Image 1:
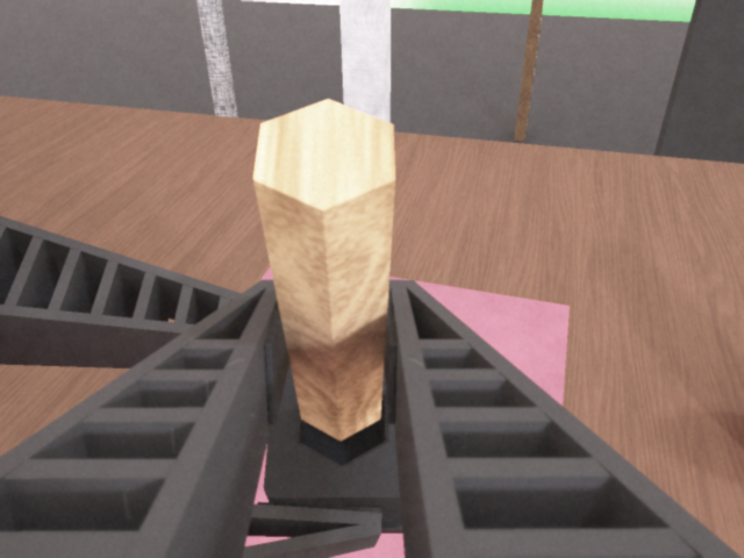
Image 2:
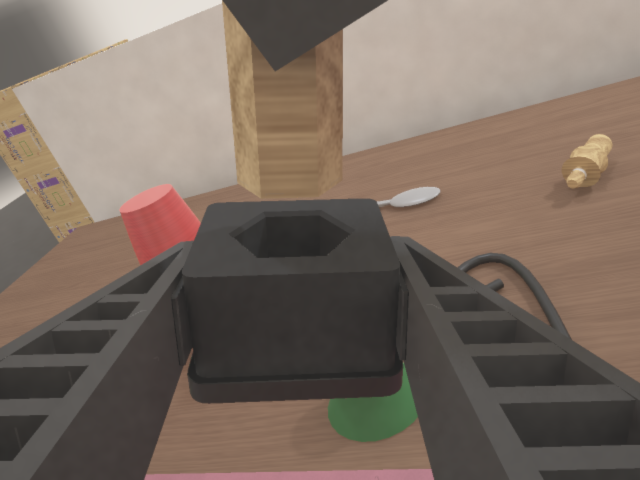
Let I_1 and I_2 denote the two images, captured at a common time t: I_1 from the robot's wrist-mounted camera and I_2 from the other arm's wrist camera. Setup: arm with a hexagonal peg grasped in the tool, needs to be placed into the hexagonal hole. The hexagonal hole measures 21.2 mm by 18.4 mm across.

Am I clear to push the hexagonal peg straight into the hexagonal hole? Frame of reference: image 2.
Yes. It's lined up and straight, so guide it straight in.

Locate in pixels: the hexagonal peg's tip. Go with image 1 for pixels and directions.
(341, 397)

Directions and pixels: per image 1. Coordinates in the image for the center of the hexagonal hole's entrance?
(342, 416)

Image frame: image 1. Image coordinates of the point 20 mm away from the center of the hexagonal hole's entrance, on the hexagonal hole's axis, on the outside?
(339, 375)

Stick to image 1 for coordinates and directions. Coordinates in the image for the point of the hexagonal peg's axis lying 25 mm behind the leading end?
(337, 337)

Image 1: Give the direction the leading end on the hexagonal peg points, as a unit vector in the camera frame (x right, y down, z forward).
[-0.01, 0.57, 0.82]

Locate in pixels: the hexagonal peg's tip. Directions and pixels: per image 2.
(290, 181)

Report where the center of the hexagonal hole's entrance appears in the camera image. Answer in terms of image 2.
(292, 231)

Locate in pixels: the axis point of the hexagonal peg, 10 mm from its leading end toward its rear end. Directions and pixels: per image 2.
(287, 124)

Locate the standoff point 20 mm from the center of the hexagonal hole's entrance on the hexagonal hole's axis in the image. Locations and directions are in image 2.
(287, 121)

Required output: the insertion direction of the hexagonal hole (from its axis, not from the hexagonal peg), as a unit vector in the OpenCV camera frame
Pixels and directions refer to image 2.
[0.01, 0.90, 0.43]

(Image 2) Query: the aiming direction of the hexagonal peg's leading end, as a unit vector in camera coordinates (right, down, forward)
[0.01, 0.90, 0.43]

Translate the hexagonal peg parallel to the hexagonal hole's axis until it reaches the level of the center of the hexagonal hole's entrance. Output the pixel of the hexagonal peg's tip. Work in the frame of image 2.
(292, 231)

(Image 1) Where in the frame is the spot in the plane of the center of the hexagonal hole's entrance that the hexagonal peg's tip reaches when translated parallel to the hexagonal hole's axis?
(342, 416)
